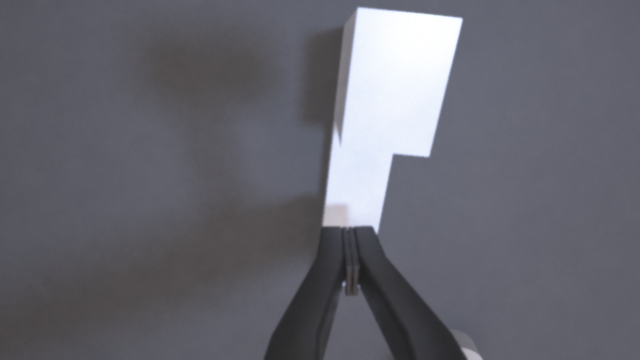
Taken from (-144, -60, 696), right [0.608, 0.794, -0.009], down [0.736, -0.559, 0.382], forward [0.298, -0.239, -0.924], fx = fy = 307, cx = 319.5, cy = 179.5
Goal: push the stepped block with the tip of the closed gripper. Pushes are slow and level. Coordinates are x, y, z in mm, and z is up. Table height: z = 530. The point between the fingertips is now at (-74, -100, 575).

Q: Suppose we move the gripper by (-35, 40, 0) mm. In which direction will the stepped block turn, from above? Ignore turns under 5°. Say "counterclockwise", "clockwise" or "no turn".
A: no turn

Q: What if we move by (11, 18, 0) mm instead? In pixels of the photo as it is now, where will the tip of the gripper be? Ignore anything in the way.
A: (393, 234)

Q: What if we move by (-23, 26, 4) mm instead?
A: (366, 174)
